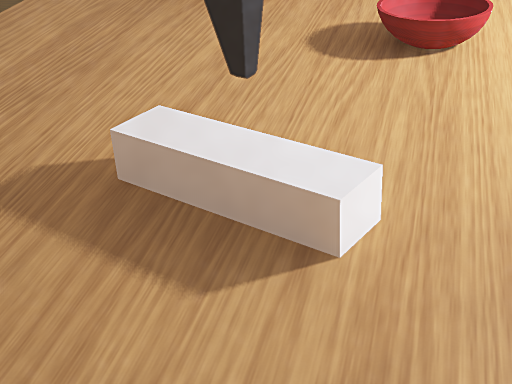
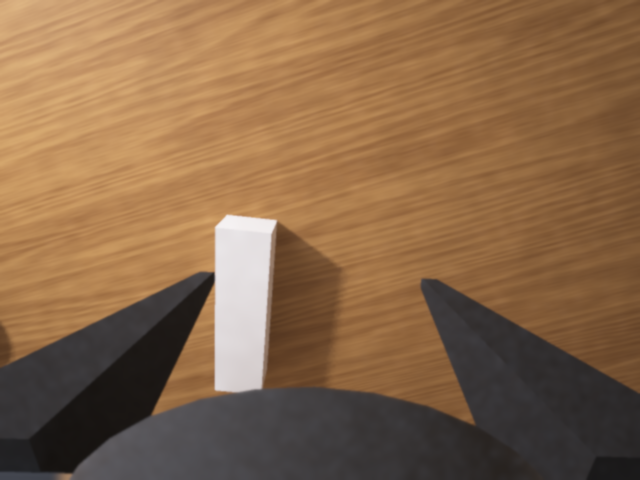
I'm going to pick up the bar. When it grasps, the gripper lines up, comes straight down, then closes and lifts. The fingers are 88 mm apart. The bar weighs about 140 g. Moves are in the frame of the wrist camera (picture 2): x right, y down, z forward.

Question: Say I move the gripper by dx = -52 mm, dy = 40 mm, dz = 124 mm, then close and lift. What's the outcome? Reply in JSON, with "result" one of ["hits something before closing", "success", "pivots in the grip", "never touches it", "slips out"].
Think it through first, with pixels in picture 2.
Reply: Open fingertips: (198, 308) and (308, 312)
Their height above the table: 10 mm
Way in: clear.
The fingers overlap it by 19 mm from their tips.
Width at the pads: 37 mm
Once gripped, the pads press on it head-on.
Weight: about 140 g
Center of mass: (244, 308), 5 mm horizontally from the middle of where it's gripped
The pads can hold that.
Answer: {"result": "success"}

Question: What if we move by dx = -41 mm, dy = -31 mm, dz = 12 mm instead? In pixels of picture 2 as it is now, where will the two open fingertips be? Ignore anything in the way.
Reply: (135, 205) and (325, 211)

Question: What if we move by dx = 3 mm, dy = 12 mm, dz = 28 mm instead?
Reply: (237, 292) and (409, 298)

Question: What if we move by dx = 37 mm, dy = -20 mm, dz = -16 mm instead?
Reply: (300, 227) and (530, 234)
